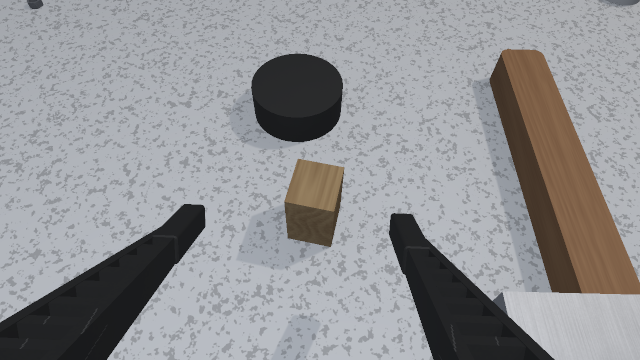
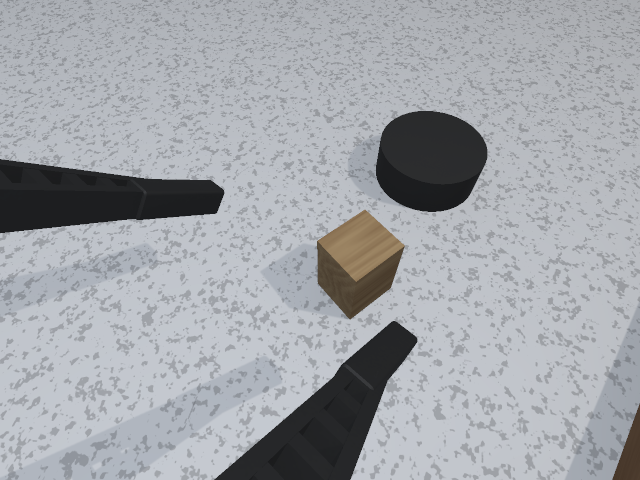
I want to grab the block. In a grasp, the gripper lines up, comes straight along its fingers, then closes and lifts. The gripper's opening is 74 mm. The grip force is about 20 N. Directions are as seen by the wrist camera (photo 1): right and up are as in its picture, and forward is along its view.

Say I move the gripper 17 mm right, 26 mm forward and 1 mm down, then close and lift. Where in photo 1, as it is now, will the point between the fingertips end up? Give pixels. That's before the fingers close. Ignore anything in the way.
[337, 218]

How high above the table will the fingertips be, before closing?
33 mm

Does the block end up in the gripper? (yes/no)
no

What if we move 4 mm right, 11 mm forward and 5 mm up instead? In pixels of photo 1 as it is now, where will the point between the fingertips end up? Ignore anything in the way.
[307, 206]

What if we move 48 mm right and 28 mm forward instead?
[402, 214]

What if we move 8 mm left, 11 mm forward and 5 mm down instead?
[279, 230]
